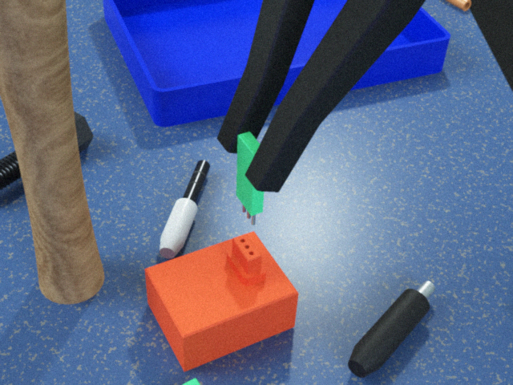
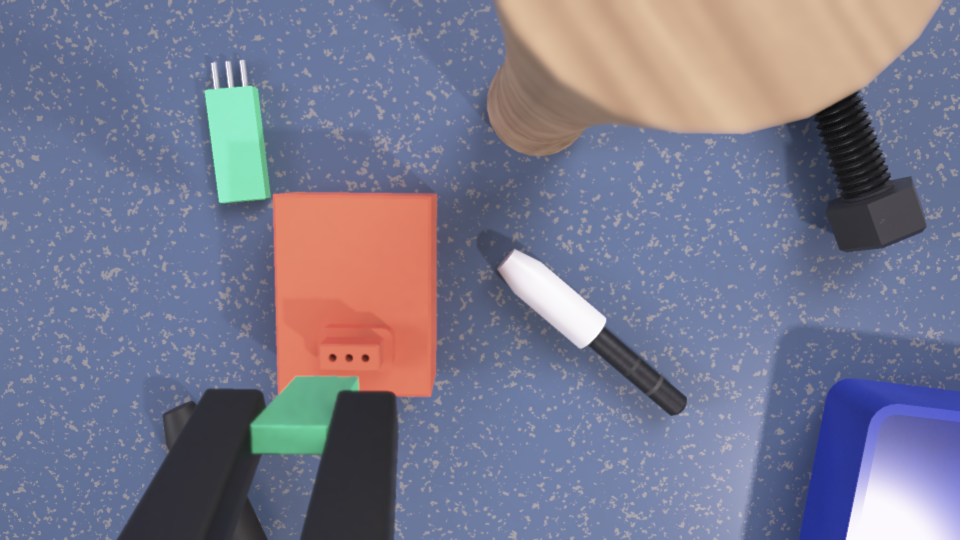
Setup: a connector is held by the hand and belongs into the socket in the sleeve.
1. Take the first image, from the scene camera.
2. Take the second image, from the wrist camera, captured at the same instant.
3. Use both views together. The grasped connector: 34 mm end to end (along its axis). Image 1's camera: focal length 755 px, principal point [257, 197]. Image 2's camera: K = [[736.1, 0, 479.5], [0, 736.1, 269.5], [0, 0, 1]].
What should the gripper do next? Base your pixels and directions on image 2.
It's lined up and straight, so guide it straight in.
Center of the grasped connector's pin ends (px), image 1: [248, 217]
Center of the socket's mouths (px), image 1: [247, 246]
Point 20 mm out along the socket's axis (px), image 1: [248, 207]
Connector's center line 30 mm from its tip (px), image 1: [251, 151]
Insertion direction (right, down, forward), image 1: [-0.04, 0.73, 0.68]
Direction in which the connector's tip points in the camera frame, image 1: [-0.04, 0.73, 0.68]
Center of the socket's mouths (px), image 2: [348, 358]
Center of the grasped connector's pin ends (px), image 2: [334, 378]
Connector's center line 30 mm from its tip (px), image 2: [295, 431]
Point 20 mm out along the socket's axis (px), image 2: [329, 385]
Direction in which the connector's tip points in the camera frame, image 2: [0.00, -0.13, 0.99]
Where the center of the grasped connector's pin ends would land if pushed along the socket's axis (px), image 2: [348, 358]
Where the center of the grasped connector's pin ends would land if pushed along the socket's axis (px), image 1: [247, 246]
